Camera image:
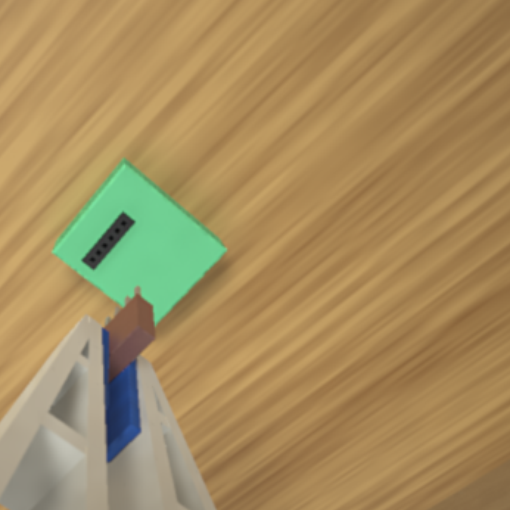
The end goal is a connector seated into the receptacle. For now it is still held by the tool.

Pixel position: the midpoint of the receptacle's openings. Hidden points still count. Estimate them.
(107, 242)

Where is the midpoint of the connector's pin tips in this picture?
(113, 313)

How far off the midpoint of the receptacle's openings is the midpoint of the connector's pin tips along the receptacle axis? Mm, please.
70 mm

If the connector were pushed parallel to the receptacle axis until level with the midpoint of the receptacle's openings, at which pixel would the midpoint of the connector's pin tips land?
(113, 234)

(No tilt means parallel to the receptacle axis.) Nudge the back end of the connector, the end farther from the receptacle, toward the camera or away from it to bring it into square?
Toward the camera

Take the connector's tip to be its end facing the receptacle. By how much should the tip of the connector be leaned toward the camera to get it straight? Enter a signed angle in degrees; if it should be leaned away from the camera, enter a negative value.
-5°

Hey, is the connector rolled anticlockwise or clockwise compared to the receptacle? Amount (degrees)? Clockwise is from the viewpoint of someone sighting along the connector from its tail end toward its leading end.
0°

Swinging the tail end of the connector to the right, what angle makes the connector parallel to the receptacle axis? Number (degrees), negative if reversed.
1

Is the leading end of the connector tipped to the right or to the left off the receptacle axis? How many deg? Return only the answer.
1° right

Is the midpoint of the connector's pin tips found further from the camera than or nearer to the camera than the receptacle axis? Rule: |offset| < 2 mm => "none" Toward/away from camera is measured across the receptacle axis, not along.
nearer

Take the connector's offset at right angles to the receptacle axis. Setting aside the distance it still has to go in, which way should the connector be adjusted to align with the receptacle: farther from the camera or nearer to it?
Farther
